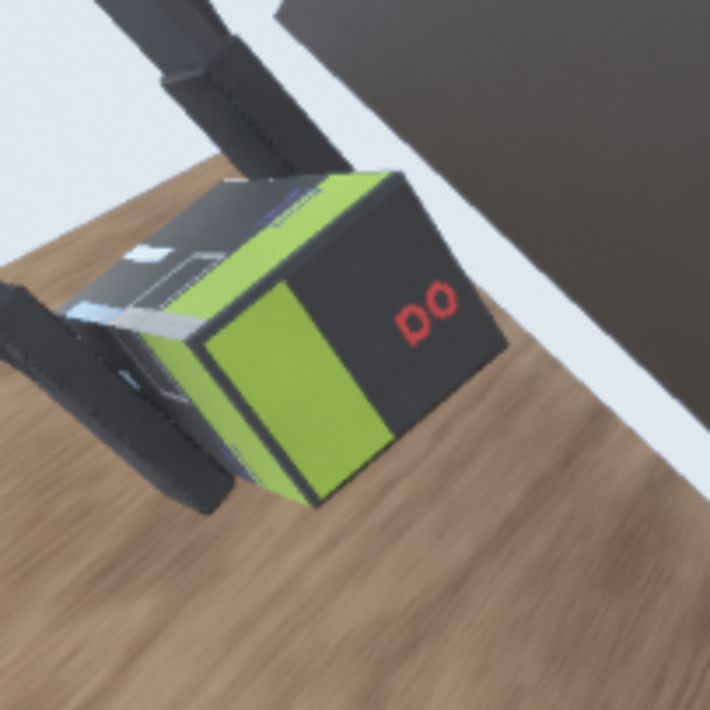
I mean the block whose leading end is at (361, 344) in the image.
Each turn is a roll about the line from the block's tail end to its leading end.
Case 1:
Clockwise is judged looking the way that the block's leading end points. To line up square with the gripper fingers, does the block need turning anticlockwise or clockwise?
clockwise
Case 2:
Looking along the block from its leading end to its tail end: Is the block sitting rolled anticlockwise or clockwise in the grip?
clockwise
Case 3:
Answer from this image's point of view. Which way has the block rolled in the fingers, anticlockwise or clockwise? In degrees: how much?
10° clockwise
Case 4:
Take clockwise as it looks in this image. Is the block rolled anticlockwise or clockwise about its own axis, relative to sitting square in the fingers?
clockwise
